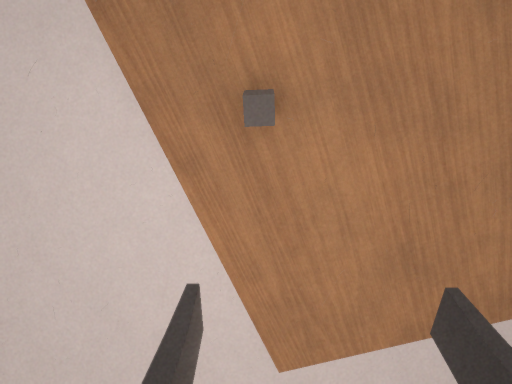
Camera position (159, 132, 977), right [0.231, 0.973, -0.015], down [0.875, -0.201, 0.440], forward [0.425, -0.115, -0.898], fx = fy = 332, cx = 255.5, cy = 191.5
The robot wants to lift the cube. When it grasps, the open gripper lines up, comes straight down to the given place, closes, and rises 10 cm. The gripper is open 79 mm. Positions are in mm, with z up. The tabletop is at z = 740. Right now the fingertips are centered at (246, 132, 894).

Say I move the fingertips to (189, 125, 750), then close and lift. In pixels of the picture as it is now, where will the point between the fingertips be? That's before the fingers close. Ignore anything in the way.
(261, 80)

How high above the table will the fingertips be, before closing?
10 mm

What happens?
It's held firmly, and lifts cleanly.

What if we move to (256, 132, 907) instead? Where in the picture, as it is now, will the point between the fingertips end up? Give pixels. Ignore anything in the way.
(329, 361)

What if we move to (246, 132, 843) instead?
(302, 227)

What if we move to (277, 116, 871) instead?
(284, 324)

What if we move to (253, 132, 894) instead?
(323, 322)
